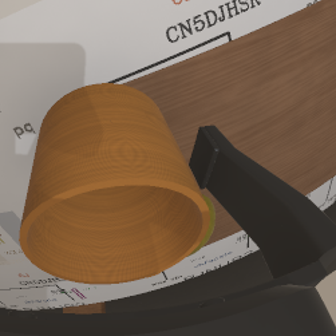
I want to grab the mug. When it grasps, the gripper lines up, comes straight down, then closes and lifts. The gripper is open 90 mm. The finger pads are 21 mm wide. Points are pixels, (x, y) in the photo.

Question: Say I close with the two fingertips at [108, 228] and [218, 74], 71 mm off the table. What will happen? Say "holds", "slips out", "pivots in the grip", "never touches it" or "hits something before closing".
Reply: holds
